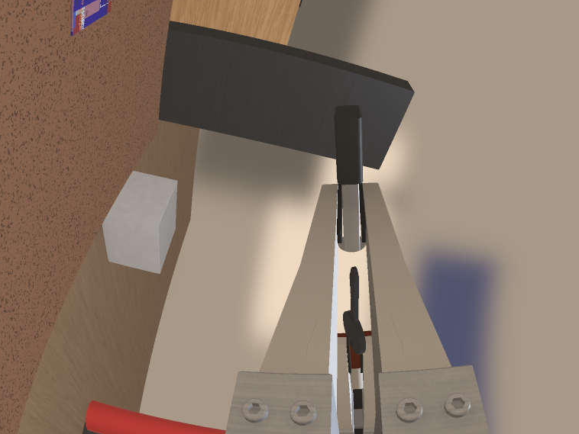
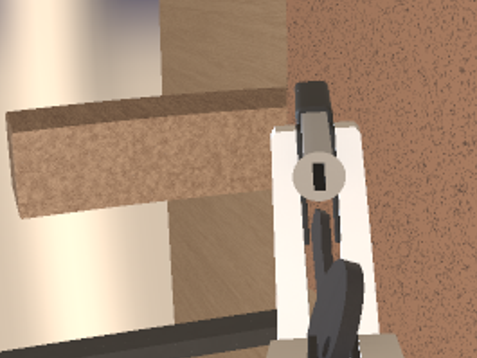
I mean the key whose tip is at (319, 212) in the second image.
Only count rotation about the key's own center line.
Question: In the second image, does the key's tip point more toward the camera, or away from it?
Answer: away
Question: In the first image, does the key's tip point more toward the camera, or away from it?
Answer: toward
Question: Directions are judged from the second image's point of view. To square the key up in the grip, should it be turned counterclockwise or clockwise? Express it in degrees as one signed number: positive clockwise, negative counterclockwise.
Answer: -22
